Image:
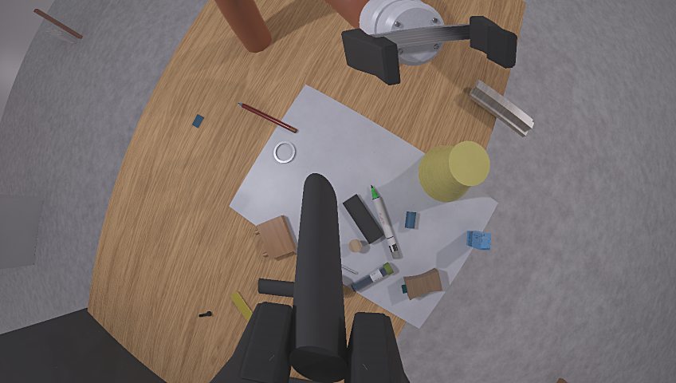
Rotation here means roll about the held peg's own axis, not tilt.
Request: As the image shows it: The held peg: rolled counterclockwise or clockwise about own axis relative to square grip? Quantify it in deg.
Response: Counterclockwise, 17°

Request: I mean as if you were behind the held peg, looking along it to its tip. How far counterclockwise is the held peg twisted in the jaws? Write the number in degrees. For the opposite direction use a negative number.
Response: 17
